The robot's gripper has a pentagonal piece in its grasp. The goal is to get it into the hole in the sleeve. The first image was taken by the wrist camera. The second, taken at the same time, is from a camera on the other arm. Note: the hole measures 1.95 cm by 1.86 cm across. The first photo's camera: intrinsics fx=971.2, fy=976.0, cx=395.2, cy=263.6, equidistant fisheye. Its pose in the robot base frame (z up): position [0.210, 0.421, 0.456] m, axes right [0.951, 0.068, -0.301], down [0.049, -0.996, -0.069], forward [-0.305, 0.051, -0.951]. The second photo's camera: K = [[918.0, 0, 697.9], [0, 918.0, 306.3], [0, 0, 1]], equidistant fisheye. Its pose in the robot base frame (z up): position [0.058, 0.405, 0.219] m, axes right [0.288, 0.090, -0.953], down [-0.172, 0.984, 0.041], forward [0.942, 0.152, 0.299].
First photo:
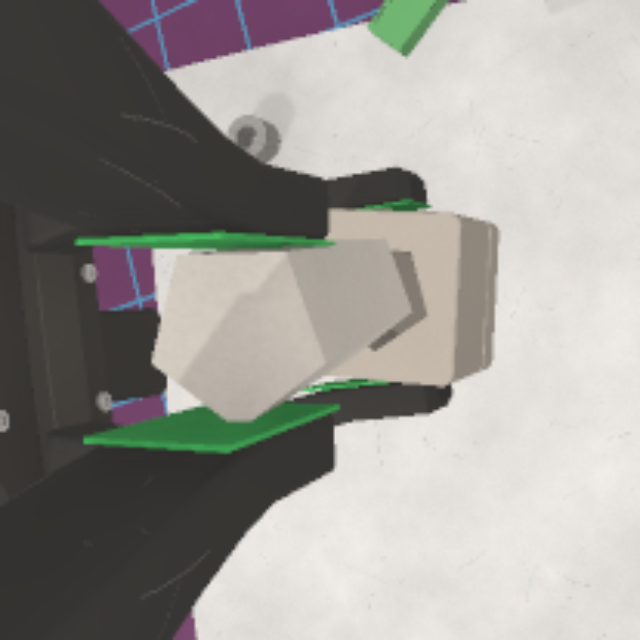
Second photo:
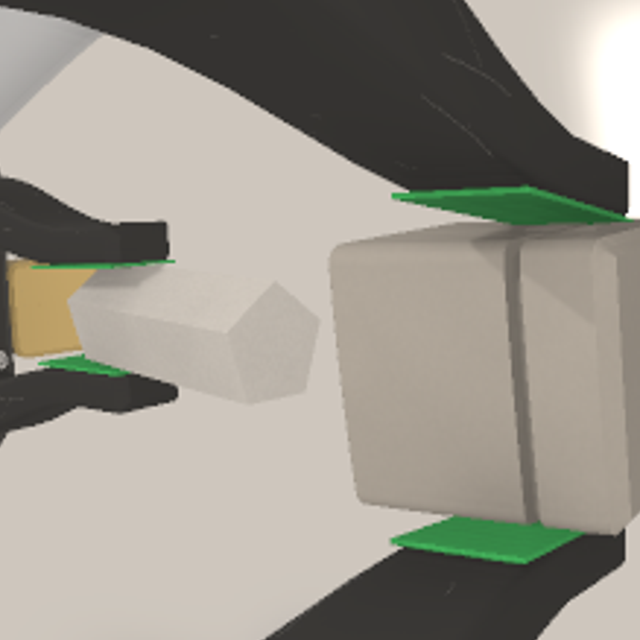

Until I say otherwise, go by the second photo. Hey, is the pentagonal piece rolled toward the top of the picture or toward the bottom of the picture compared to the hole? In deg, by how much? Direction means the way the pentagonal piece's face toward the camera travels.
4° up
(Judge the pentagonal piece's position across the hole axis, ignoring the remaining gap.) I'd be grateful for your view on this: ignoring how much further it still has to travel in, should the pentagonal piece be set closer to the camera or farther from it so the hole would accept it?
closer
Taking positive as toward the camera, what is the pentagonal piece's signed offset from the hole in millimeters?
-5.9 mm
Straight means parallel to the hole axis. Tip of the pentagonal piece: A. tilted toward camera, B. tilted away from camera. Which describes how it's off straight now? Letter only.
A
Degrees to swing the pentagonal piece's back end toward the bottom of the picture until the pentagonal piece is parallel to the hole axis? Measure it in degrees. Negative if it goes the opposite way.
5
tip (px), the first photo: [350, 292]
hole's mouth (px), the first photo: [377, 295]
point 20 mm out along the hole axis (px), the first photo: [337, 297]
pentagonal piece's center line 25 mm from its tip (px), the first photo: [306, 308]
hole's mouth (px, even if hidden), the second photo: [410, 353]
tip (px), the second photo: [275, 346]
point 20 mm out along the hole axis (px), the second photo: [295, 348]
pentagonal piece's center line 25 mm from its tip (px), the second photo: [185, 328]
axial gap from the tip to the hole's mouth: 29.2 mm
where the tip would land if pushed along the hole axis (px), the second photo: [435, 353]
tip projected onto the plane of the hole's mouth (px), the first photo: [407, 290]
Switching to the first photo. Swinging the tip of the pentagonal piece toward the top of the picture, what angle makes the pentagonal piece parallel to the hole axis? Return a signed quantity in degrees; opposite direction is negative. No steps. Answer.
-4
